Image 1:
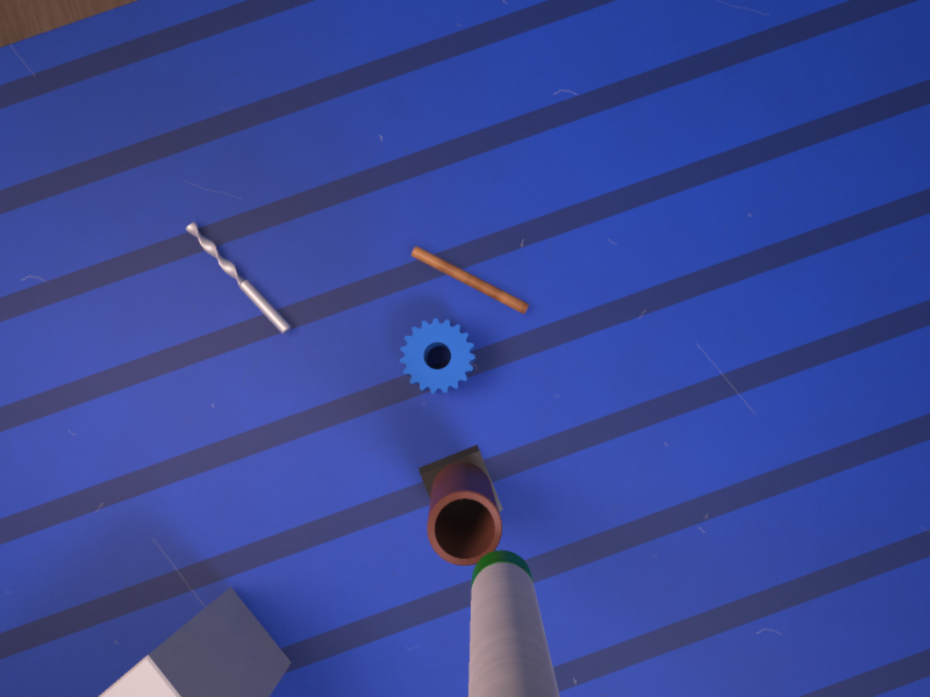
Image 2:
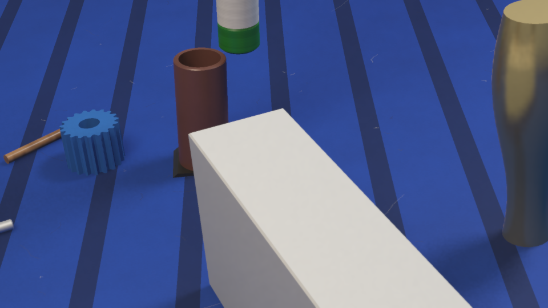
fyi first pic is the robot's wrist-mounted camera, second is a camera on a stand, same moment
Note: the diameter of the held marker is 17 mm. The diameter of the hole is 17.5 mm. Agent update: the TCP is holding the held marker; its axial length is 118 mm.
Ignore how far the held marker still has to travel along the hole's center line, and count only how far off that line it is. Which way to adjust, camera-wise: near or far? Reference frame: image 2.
Near.

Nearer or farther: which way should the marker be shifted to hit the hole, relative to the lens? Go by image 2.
Nearer
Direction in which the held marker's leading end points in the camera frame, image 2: [0.02, 0.84, 0.54]
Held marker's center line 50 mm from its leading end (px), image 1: [509, 661]
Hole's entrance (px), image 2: [199, 58]
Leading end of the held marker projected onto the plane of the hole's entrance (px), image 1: [500, 575]
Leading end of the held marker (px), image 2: [239, 46]
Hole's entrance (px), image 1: [464, 528]
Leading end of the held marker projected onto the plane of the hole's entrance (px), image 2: [239, 52]
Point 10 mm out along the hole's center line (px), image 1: [465, 538]

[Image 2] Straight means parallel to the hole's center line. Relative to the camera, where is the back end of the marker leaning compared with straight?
Toward the camera

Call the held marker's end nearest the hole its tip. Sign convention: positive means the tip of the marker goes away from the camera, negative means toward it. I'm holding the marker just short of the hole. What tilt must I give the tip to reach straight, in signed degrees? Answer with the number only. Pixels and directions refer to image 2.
-2
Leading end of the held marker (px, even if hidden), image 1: [501, 578]

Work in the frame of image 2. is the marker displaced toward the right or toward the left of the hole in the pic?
toward the right

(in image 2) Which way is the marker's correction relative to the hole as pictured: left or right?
Left
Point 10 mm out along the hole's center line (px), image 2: [198, 35]

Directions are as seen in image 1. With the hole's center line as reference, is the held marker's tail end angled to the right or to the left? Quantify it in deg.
Left, 2°

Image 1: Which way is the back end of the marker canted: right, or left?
It's canted left.
